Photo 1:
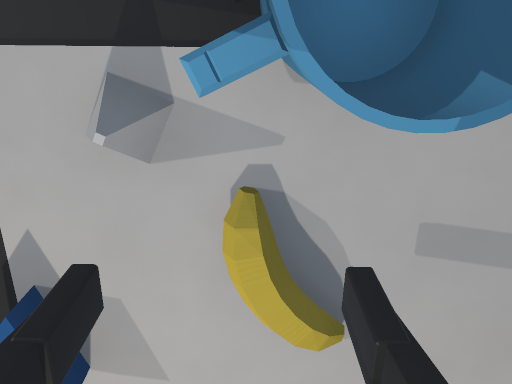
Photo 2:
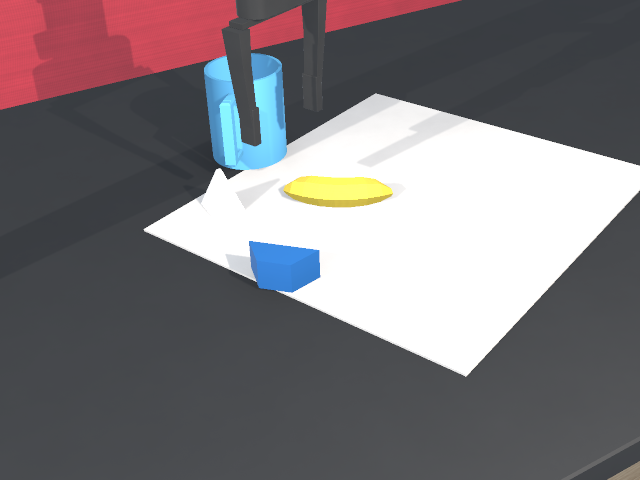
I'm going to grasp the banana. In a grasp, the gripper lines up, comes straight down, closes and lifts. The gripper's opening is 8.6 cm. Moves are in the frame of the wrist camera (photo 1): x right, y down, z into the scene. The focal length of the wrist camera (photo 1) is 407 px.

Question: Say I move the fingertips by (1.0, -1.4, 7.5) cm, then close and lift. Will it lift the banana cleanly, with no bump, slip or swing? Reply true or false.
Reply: true

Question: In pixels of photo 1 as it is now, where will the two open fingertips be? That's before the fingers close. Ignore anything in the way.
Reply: (173, 228) and (331, 229)

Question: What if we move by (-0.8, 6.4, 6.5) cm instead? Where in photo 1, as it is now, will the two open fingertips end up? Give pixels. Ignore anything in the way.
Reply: (133, 382) and (300, 383)

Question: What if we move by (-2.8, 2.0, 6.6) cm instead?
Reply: (97, 295) and (262, 296)
